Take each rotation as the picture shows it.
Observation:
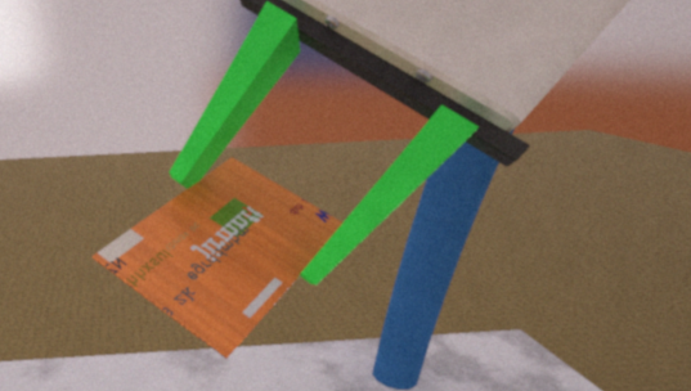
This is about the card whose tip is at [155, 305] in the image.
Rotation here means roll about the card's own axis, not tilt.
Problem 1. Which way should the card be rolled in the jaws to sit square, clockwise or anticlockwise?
Clockwise
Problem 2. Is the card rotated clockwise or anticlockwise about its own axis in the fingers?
Anticlockwise
